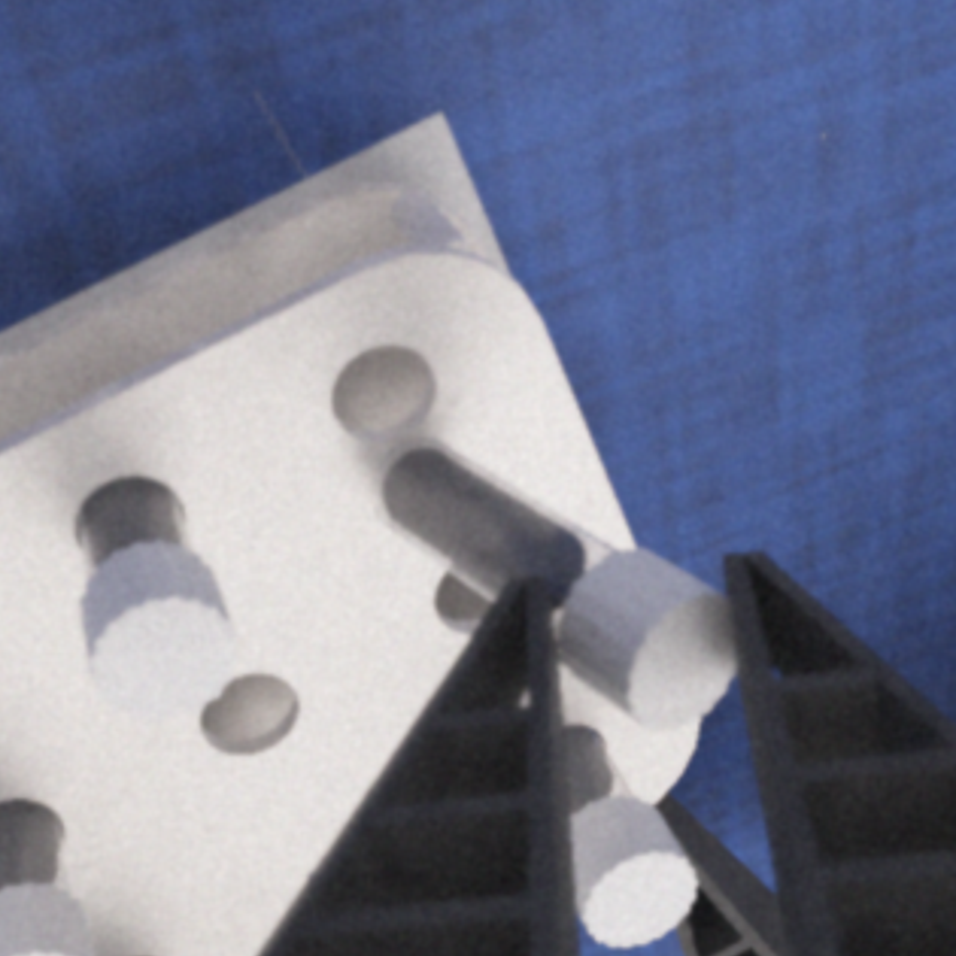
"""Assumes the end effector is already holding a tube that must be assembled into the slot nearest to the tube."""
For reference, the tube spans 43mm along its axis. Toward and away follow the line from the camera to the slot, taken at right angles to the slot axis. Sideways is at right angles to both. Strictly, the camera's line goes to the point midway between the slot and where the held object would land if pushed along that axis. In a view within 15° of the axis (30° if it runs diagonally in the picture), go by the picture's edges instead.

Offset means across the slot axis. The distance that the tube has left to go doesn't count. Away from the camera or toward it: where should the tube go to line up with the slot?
Toward it
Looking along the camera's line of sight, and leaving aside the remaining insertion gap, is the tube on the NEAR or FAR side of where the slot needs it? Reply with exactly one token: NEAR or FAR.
FAR
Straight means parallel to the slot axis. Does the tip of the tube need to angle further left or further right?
Further right
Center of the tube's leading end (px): (409, 481)
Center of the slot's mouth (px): (383, 394)
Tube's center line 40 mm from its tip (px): (667, 650)
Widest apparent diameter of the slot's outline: 110 px
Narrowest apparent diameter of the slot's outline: 93 px
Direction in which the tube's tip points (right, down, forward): [-0.58, -0.32, 0.75]
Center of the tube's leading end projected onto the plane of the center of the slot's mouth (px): (401, 467)
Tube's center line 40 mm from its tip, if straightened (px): (539, 714)
